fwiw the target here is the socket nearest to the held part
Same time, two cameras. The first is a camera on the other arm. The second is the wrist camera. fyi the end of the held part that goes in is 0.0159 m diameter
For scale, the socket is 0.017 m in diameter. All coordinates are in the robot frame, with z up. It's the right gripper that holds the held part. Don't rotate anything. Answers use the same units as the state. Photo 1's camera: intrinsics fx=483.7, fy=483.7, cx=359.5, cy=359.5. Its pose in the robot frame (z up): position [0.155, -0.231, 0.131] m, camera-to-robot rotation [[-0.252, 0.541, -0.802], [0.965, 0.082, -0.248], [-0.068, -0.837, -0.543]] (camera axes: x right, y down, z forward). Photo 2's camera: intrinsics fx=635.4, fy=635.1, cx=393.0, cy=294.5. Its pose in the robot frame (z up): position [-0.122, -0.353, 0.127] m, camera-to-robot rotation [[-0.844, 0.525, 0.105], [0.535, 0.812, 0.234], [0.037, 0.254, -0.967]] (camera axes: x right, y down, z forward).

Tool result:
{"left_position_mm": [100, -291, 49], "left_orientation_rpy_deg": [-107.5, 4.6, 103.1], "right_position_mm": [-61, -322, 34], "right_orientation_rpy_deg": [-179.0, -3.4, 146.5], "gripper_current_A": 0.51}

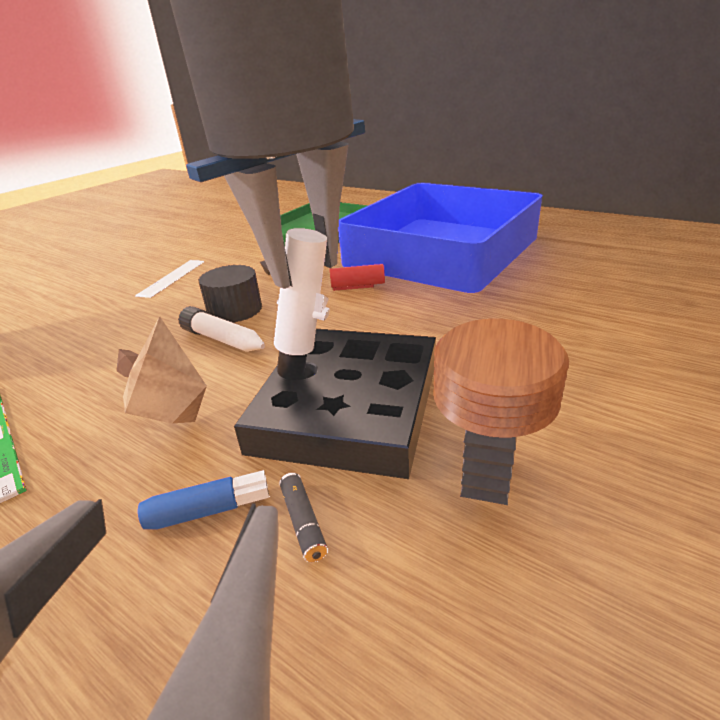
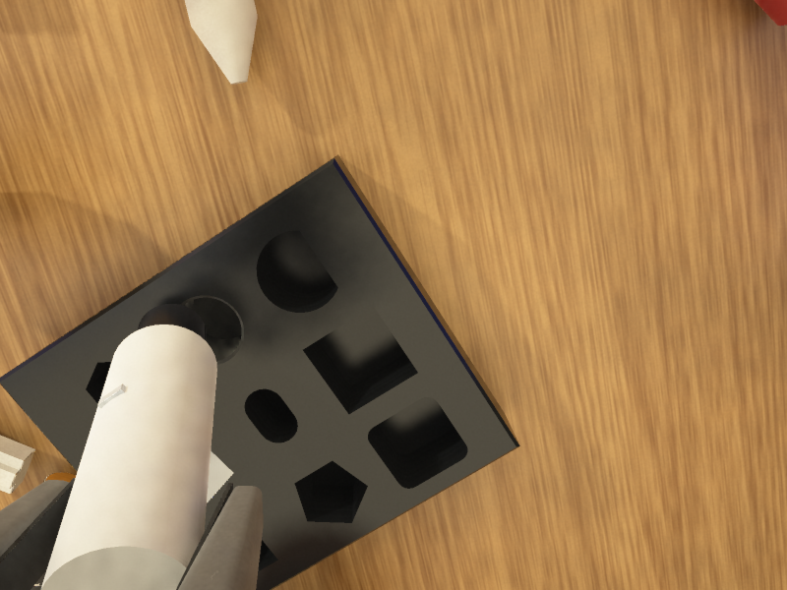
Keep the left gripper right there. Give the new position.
[100, -291, 49]
